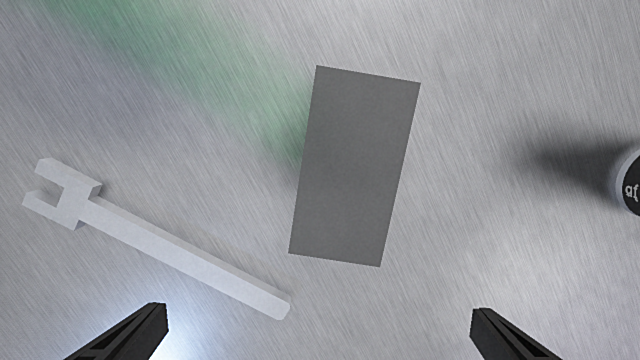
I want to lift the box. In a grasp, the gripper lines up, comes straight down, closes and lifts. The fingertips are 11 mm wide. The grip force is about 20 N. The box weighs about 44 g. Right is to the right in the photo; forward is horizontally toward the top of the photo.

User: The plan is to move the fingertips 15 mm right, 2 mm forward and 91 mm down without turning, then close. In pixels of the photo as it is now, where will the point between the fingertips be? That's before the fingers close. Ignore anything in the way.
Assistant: (344, 220)

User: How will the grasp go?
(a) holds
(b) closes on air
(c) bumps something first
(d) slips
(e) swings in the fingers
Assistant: b
